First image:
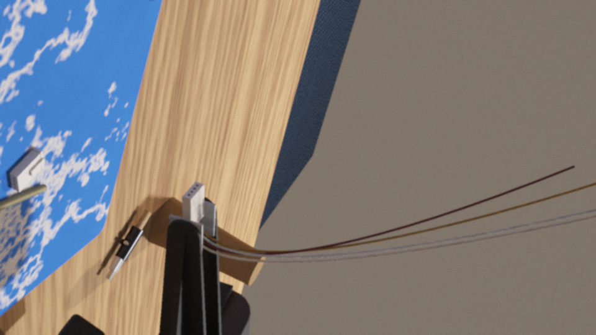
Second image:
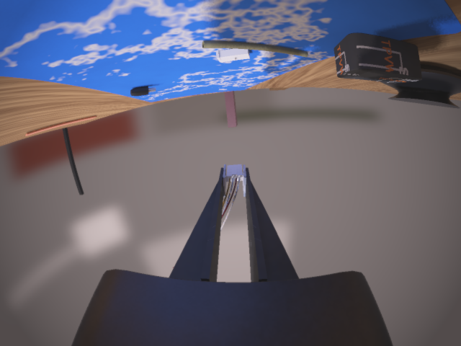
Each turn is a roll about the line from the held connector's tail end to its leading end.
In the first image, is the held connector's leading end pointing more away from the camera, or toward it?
toward

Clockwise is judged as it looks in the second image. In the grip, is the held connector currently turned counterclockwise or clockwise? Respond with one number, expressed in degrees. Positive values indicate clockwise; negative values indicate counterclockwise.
-6

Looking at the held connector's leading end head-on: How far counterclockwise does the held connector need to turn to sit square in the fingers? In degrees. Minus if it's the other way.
6
